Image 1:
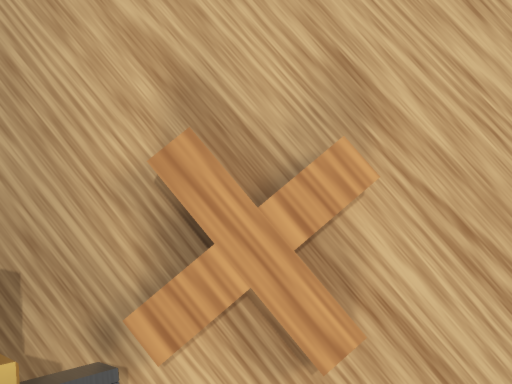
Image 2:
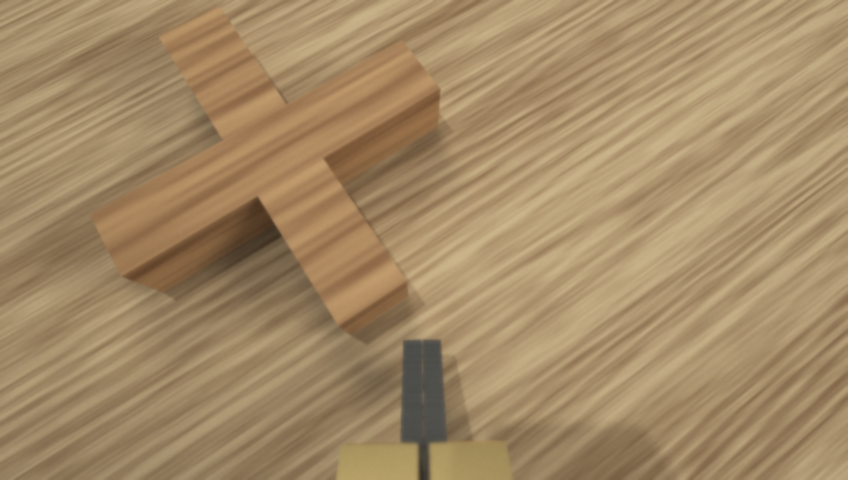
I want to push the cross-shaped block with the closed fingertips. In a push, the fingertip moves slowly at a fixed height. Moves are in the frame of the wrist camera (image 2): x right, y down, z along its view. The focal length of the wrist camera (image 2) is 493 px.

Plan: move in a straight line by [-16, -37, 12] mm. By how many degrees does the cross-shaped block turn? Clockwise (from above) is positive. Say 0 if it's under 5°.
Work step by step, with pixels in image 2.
The push goes from [422, 364] to [366, 224].
In image 2, it goes mostly up.
The center of mass is at [282, 165].
The push's line passes right of the center of mass.
Pushing up, right of the center of mass, turns it counterclockwise.
Answer: -10

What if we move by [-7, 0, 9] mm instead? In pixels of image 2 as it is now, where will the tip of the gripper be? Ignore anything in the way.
[398, 355]
